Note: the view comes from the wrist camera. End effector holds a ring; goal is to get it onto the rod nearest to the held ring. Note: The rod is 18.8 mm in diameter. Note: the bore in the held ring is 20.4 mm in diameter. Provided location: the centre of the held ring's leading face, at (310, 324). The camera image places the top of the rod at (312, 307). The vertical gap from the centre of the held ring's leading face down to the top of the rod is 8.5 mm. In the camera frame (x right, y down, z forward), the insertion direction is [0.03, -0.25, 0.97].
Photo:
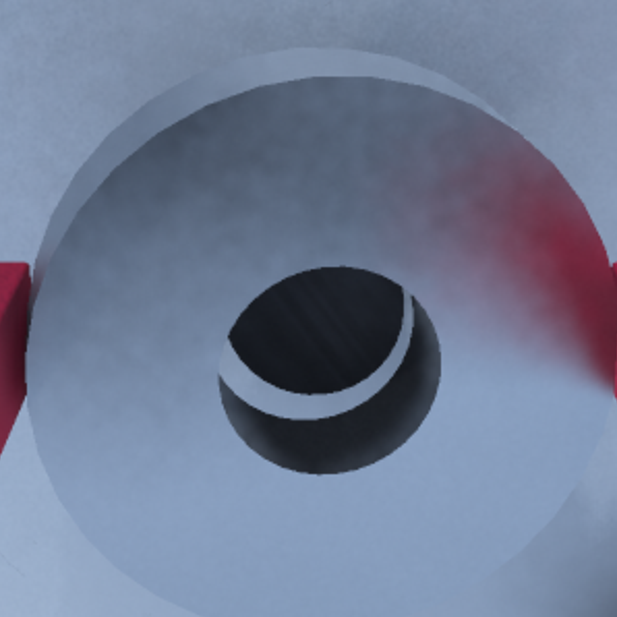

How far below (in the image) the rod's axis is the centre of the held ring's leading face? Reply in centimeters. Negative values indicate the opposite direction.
0.0

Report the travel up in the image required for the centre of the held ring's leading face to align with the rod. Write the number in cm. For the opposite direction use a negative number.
0.0

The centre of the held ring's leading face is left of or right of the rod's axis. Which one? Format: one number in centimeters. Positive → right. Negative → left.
0.0
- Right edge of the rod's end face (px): (403, 308)
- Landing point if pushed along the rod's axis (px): (313, 303)

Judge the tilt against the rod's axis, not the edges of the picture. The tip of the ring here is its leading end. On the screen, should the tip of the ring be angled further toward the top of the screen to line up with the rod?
No

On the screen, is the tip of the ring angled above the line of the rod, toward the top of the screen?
Yes

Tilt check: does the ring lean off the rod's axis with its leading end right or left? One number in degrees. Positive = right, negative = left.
-10
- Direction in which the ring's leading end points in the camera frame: [-0.15, -0.36, 0.92]
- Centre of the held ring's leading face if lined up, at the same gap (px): (310, 328)
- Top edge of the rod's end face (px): (312, 218)
